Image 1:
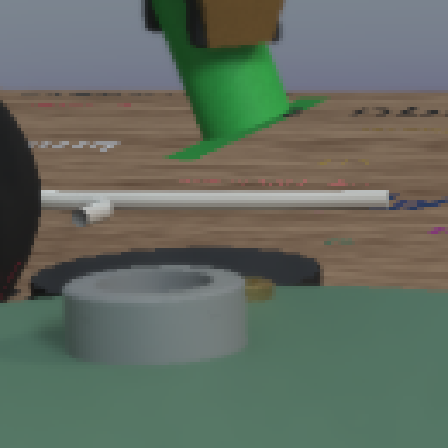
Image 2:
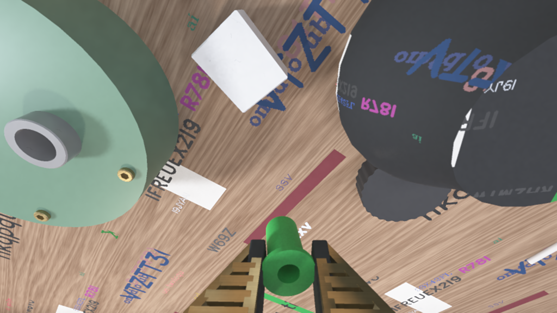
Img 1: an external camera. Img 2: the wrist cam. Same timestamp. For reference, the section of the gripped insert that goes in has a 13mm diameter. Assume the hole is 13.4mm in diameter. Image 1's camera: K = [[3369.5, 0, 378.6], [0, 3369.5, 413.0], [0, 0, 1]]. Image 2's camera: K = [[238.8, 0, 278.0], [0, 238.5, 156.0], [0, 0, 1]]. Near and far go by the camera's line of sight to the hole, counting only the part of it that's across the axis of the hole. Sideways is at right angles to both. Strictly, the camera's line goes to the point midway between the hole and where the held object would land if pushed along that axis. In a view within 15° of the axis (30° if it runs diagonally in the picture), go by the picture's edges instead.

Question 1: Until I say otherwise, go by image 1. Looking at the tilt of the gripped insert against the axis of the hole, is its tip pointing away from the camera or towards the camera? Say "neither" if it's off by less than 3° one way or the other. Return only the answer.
neither
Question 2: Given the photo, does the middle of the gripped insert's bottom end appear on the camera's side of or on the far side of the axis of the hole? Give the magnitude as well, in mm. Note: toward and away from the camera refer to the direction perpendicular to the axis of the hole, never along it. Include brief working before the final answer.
Image 1: tip at [247, 123], hole at [153, 282]
Image 2: tip at [281, 230], hole at [35, 145]
Let g be the gap along the axis, d the offset away from image 1's camera, and s the offset to the right in image 1
s ≈ 12.5 mm
In image 1 it looks 21.4 mm out along the axis: 0.98 g + 0.18 d = 21.4
In image 2 it looks 70.6 mm across the axis (down is positive): 0.65 d + 0.76 s = 70.6
Solving: g = 4.6 mm, d = 94.0 mm
So: 94.0 mm to the far side
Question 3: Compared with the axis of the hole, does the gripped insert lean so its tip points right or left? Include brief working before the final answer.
Tip at [247, 123]
10 mm back along its center line: [221, 56]
If it were straight, that would be at [244, 51]
The difference has a component of 22.4 px left
At about 7.23 px/mm, that's 22.4 / 7.23 = 3.1 mm
Its back end leans asin(3.1 / 10) = 18° that way, so its tip points right
So: right
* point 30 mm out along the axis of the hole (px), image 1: [140, 13]
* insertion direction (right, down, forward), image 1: [0.03, 0.97, 0.22]
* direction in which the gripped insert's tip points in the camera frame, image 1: [0.34, 0.92, 0.20]
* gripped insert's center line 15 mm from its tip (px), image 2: [285, 253]
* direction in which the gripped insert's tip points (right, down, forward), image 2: [-0.08, -0.26, 0.96]
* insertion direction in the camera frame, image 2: [0.03, -0.54, 0.84]
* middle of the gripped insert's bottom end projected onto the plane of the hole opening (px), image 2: [281, 222]
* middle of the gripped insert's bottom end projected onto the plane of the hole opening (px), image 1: [248, 153]
